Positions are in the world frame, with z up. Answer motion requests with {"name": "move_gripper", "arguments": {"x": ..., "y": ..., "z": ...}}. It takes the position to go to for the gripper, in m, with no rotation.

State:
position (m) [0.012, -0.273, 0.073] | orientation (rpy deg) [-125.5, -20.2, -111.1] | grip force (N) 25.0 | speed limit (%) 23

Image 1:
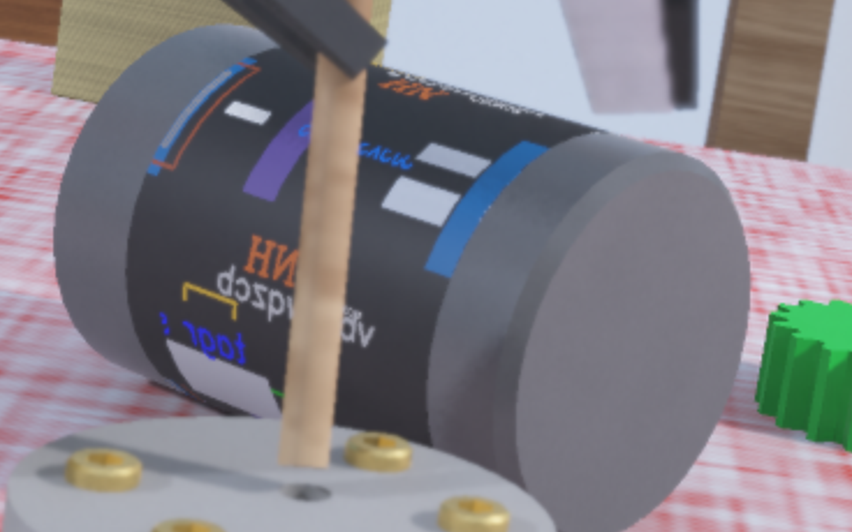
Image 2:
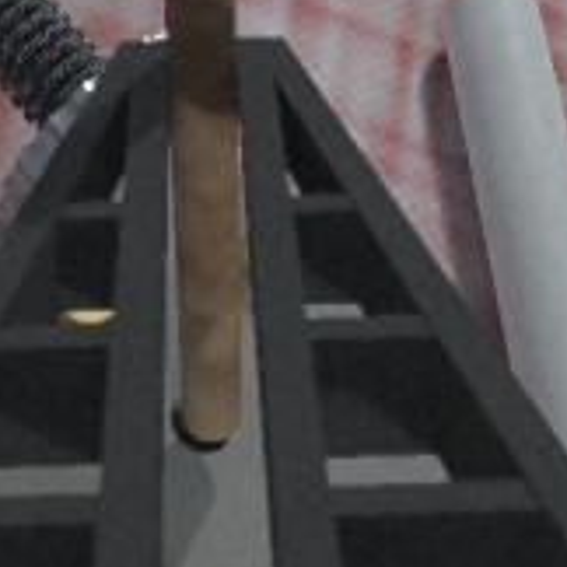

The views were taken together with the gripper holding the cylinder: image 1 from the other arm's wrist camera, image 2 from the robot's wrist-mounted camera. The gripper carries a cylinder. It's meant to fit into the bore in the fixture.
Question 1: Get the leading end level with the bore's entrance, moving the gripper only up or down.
{"name": "move_gripper", "arguments": {"x": 0.012, "y": -0.273, "z": 0.071}}
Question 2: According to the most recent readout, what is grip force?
25.0 N
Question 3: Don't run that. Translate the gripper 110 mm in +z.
{"name": "move_gripper", "arguments": {"x": 0.012, "y": -0.273, "z": 0.183}}
